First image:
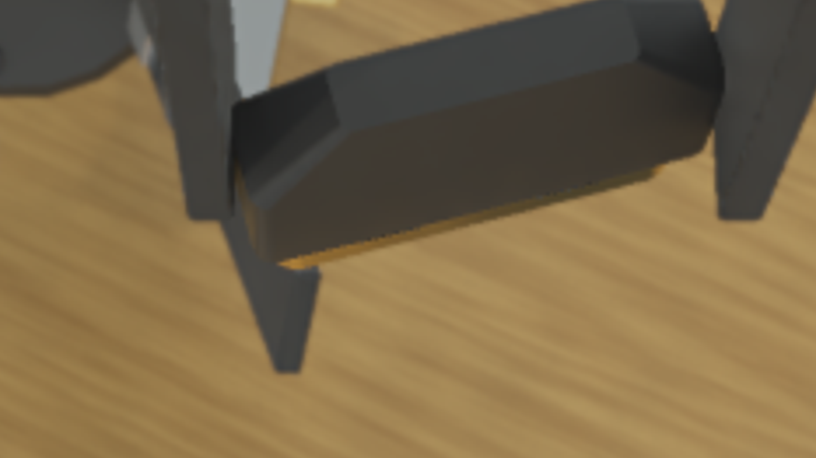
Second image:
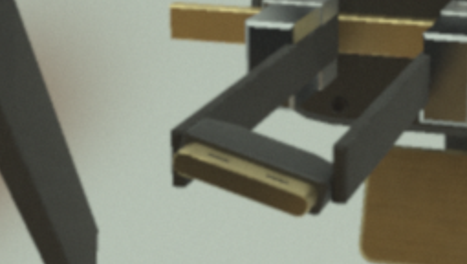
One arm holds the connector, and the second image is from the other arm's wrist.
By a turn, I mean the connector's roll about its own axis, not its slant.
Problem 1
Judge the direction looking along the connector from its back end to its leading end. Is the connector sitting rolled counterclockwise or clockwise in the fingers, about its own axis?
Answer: counterclockwise

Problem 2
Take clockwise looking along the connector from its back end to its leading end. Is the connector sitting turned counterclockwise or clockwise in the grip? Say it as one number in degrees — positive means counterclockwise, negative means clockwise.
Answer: 15

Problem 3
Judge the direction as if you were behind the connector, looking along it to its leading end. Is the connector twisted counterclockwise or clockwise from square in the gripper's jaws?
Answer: counterclockwise
